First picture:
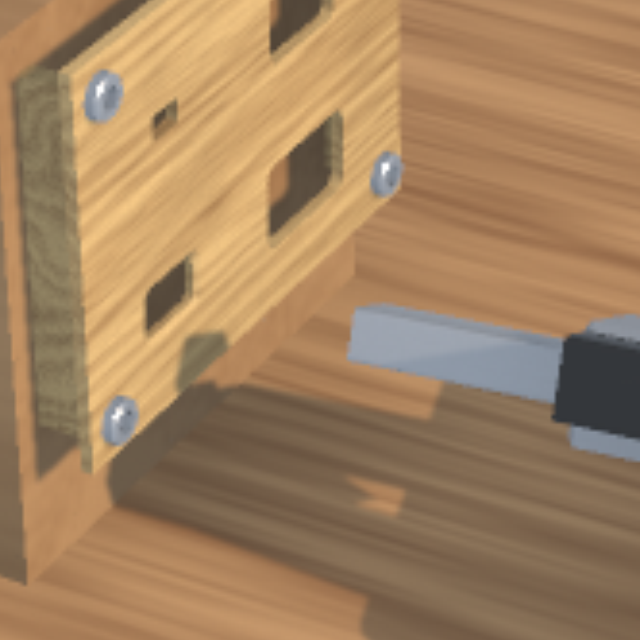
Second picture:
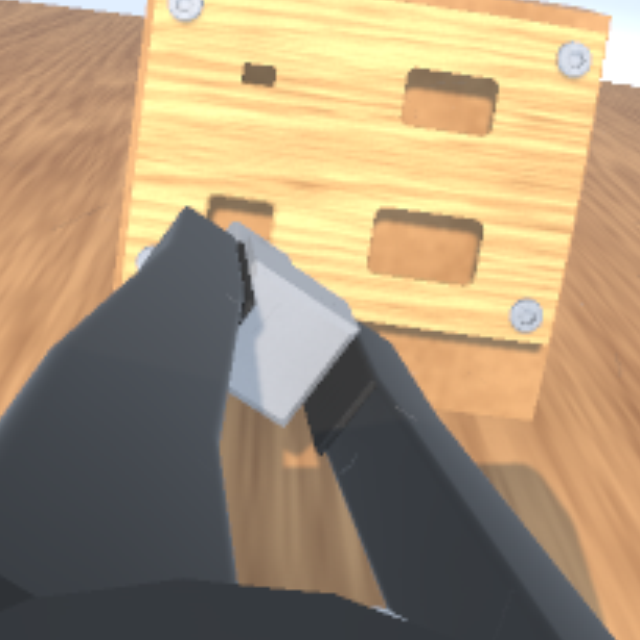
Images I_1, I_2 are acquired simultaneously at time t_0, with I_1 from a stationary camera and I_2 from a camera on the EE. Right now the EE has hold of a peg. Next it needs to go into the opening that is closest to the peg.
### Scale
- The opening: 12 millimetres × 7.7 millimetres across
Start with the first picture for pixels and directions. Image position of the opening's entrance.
(172, 298)
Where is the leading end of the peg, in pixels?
(367, 332)
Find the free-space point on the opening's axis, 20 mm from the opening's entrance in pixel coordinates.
(302, 340)
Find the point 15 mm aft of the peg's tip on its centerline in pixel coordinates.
(474, 353)
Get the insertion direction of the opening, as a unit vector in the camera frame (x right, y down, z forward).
[-0.86, -0.25, 0.44]
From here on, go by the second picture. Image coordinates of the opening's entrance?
(239, 220)
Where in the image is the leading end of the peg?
(250, 256)
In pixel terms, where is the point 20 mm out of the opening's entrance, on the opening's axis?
(230, 249)
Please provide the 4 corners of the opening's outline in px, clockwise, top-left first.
(209, 195), (274, 205), (268, 245), (204, 235)
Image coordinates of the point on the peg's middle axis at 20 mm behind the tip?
(258, 290)
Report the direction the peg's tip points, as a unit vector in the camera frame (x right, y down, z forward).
[-0.02, -0.14, 0.99]
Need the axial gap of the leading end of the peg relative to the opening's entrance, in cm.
2.8
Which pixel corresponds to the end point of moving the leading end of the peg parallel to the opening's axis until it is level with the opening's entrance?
(260, 215)
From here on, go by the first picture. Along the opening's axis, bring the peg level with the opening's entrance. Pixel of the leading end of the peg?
(186, 275)
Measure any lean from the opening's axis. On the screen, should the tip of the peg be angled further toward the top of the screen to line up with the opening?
Yes
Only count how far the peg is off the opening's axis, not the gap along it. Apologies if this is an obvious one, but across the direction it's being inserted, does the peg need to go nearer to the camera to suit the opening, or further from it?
nearer
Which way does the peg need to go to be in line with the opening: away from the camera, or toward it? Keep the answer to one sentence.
It needs to go toward the camera.
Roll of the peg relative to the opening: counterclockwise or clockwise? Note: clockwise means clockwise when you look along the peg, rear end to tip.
Clockwise
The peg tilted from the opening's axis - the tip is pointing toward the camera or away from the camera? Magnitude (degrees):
4° toward
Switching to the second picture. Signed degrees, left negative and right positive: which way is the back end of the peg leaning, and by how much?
+7°
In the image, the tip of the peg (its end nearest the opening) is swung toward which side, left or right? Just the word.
left
